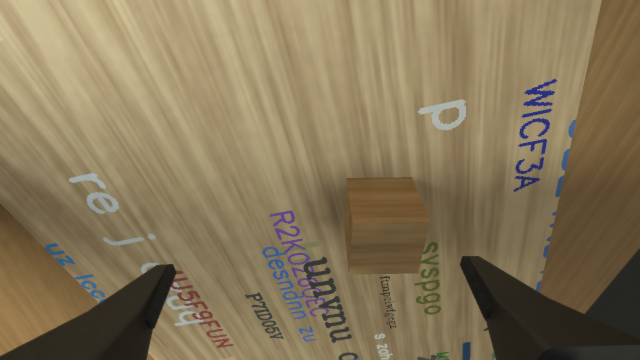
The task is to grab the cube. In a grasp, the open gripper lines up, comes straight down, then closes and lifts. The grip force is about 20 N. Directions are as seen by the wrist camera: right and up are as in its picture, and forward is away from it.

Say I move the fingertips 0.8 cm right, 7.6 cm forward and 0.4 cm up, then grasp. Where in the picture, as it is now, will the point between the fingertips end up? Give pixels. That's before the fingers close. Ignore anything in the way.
(333, 226)

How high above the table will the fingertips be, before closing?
2.0 cm

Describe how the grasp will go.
It's held firmly, and lifts cleanly.

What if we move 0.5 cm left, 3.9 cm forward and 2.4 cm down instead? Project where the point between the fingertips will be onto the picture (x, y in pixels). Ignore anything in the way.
(307, 293)

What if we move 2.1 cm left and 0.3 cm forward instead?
(262, 261)

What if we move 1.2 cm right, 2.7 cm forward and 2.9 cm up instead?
(346, 183)

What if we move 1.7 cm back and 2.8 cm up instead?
(318, 187)
